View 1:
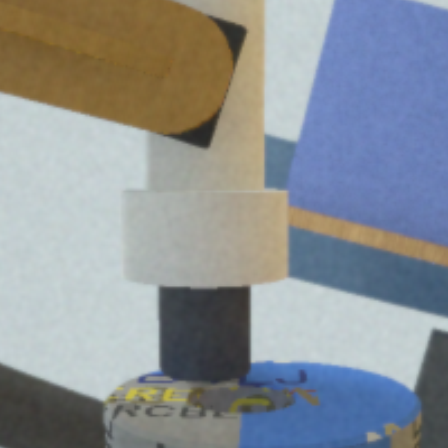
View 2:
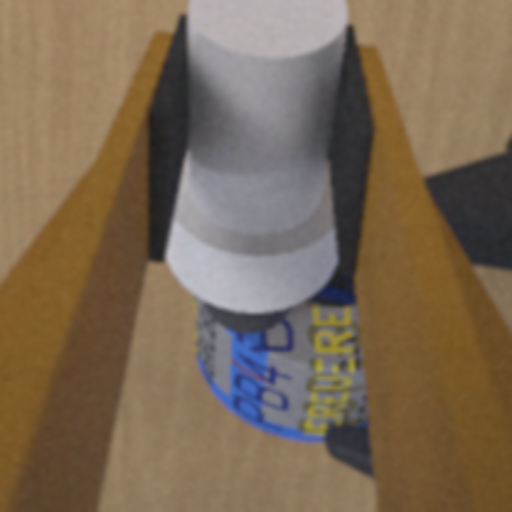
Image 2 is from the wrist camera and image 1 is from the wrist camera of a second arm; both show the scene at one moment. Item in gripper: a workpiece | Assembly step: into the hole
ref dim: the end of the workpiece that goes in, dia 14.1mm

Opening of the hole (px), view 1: (242, 397)
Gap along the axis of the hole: 0.1 mm
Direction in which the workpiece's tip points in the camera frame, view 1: [0.00, 1.00, 0.01]
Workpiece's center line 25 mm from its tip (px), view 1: (204, 208)
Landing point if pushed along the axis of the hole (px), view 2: (247, 299)
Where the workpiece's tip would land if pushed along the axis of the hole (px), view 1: (205, 372)
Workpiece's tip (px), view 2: (247, 298)
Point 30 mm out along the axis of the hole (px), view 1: (242, 176)

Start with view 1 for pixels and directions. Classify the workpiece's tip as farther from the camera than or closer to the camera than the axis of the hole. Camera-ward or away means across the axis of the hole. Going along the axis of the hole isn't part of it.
Farther

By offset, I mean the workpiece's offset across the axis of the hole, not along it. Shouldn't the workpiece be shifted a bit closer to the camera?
Yes
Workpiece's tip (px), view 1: (205, 371)
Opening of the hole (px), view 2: (333, 270)
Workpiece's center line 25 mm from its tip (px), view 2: (255, 195)

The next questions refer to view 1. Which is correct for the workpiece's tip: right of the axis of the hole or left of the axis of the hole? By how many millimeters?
5.3 mm left

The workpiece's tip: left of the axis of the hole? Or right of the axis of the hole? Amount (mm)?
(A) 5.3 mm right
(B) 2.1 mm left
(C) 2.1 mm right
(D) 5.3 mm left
D
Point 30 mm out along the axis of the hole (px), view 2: (355, 142)

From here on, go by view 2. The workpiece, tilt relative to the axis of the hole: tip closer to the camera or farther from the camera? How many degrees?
0.0 degrees

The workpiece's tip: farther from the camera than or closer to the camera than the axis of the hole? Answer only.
Closer
